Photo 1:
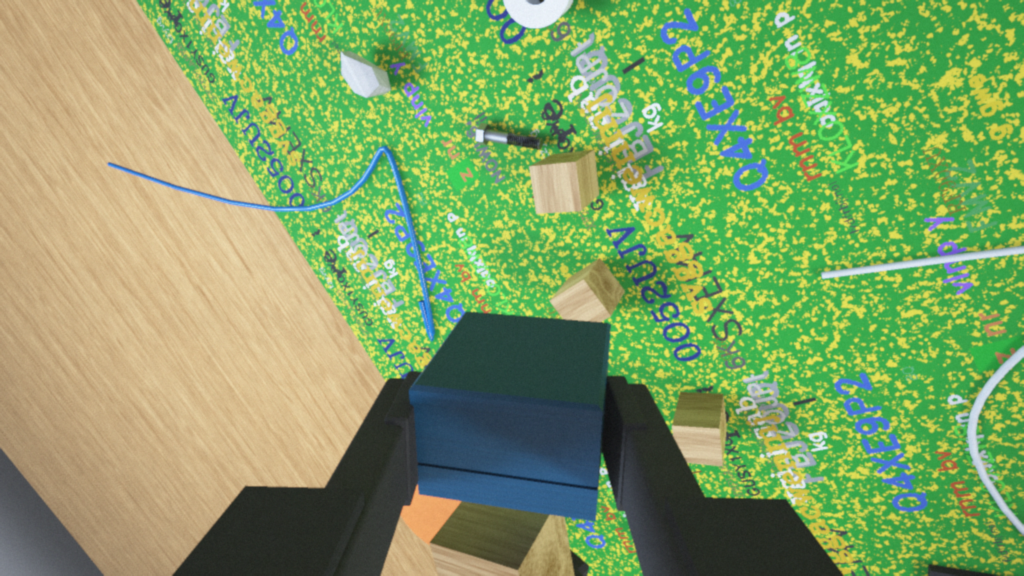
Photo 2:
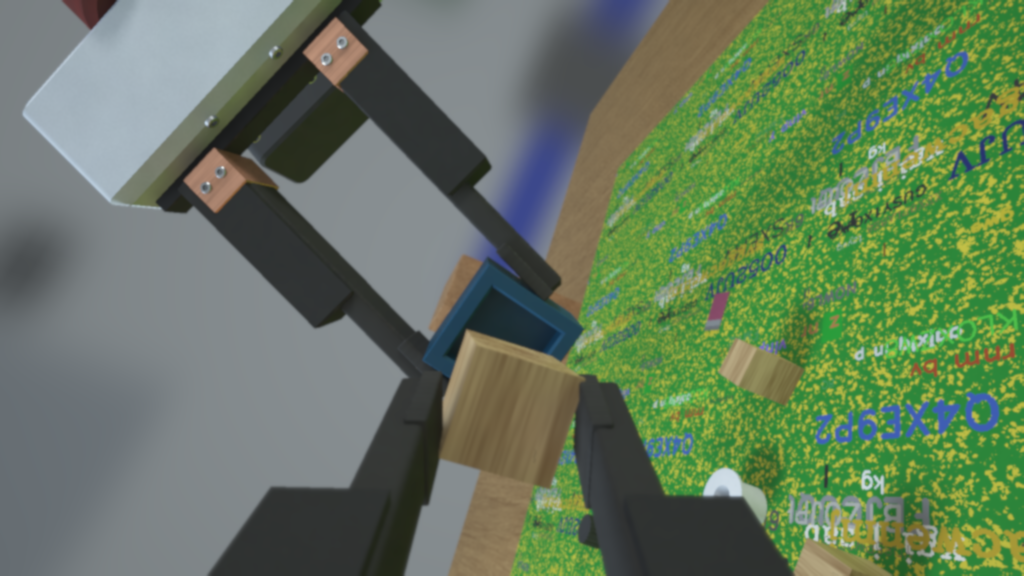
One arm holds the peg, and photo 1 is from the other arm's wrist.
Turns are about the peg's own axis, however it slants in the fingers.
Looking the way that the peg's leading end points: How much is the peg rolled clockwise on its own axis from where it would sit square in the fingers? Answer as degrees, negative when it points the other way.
17
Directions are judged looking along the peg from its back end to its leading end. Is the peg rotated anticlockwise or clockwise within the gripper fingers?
clockwise
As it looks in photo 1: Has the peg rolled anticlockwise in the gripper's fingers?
yes
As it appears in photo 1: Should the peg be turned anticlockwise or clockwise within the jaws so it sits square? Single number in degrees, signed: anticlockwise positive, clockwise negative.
-17
